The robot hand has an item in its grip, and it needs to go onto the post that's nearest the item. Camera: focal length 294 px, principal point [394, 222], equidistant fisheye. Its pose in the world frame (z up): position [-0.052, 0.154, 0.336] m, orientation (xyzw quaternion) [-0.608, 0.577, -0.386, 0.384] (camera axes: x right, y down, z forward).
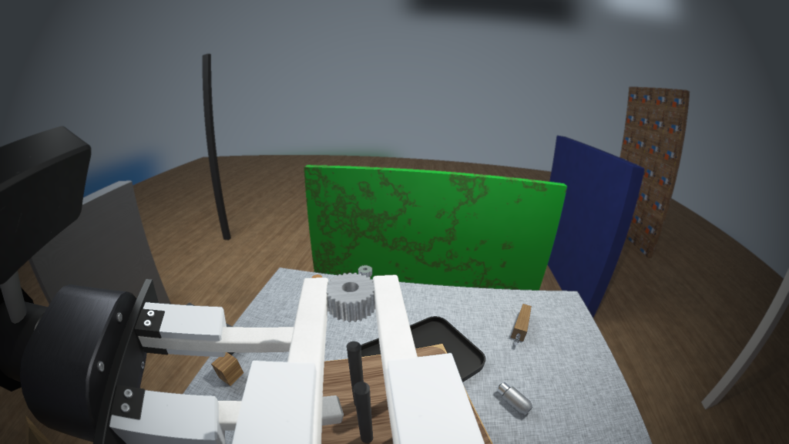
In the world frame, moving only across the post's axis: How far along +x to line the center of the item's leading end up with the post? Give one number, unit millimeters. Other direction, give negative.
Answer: -6.5
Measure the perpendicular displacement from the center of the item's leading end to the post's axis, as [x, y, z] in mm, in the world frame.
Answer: [-6.5, -0.6, 0.0]
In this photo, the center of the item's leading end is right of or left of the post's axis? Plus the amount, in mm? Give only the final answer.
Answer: 0.8 mm right
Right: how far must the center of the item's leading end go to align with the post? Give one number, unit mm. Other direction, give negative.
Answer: -0.8
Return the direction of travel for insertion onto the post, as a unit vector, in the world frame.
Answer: [0.00, 0.00, -1.00]
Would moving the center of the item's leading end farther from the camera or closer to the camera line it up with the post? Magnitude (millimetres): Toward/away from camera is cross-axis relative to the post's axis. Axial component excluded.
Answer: 6.5 mm closer
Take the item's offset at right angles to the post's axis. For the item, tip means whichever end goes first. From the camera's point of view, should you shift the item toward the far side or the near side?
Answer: The near side
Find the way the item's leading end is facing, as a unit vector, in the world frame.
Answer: [0.00, 0.00, -1.00]
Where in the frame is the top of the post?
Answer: [353, 344]
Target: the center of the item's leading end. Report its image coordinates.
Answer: [351, 305]
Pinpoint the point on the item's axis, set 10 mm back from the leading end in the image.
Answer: [350, 290]
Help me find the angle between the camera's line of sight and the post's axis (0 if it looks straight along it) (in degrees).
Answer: 42
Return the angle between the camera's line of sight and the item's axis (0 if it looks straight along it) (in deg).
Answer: 50
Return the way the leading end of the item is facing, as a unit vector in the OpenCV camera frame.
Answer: [-0.03, 0.91, 0.41]
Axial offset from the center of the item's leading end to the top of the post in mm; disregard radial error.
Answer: 22.8 mm
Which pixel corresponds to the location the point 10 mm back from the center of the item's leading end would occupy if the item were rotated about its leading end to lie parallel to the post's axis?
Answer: [350, 290]
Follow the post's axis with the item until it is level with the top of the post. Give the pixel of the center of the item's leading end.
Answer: [354, 335]
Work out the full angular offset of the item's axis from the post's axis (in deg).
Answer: 0
